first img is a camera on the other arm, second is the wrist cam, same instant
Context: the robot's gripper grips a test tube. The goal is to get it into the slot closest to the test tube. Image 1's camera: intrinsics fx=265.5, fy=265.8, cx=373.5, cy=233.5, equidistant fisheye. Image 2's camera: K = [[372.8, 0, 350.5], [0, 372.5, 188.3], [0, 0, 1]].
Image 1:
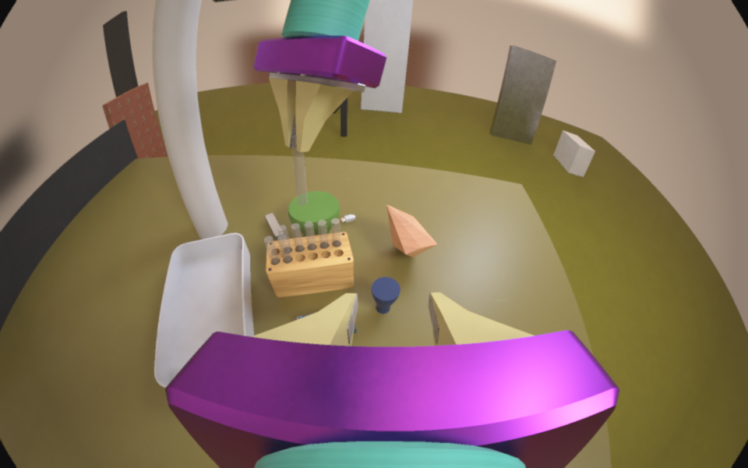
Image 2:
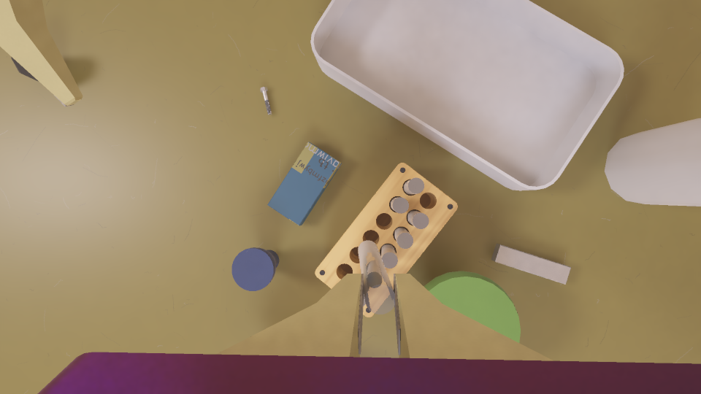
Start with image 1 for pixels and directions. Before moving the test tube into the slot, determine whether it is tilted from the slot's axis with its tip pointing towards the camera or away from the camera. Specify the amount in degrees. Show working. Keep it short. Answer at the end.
If it were straight, the test tube would be seen about 53° from end-on
It's seen about 61° from end-on
Its back end leans 61 - 53 = 8° away from the camera, so its tip points towards the camera
Answer: towards, 8 degrees
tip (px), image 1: (302, 203)
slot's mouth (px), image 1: (313, 256)
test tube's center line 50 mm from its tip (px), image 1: (298, 158)
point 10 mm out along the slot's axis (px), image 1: (312, 251)
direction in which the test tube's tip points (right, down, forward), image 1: [-0.05, 0.81, 0.59]
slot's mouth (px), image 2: (370, 238)
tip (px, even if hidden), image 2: (367, 249)
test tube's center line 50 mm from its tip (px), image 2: (375, 279)
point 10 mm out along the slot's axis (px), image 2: (370, 239)
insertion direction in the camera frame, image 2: [0.07, 0.02, 1.00]
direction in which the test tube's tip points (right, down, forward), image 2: [-0.02, -0.08, 1.00]
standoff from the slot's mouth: 86.7 mm
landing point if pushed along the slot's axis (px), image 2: (370, 234)
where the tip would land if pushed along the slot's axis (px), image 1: (311, 257)
